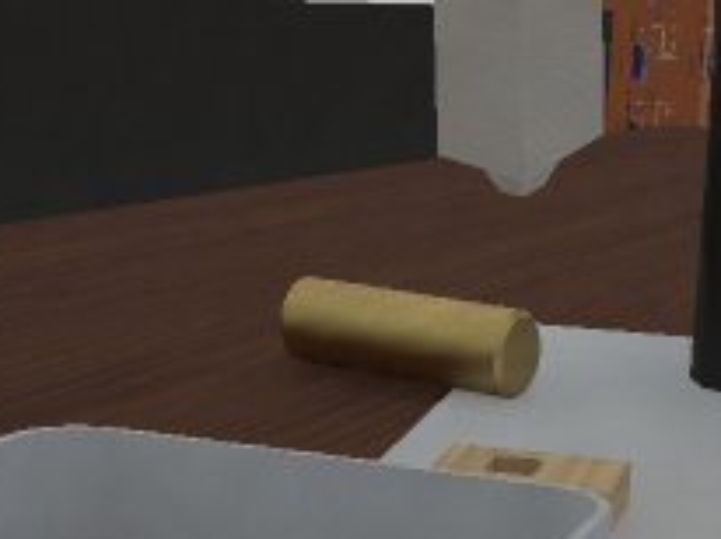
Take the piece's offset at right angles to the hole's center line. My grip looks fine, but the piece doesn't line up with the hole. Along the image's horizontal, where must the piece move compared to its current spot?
To the right of it.
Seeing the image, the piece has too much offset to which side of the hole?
The left
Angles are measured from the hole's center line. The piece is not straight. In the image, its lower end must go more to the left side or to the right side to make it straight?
left
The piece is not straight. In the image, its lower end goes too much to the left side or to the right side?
right
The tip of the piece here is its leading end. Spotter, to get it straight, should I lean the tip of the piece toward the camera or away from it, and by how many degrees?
Toward the camera, 19°
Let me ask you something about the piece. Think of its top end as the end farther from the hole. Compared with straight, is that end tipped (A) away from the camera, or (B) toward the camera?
B
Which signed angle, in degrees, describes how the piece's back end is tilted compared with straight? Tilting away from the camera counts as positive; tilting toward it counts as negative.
-19°
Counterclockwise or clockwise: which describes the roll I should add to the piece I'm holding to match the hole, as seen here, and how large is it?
Counterclockwise, 25°.
